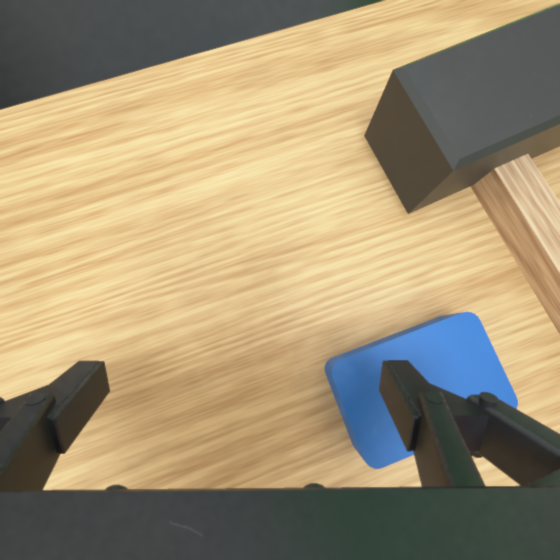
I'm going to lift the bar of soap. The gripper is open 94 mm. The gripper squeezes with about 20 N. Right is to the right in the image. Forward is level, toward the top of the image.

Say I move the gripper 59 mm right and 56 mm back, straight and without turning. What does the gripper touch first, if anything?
Nothing

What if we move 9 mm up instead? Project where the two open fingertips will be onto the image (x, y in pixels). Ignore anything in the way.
(94, 378) and (389, 378)

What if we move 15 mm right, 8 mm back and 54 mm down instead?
(189, 381) and (376, 381)

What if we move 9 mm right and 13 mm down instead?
(148, 372) and (393, 372)

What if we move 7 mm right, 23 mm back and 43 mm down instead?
(165, 419) and (368, 418)

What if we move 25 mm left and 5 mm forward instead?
(36, 362) and (309, 361)

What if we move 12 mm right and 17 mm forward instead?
(145, 325) and (409, 325)

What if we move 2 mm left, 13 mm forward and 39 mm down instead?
(147, 338) and (348, 338)
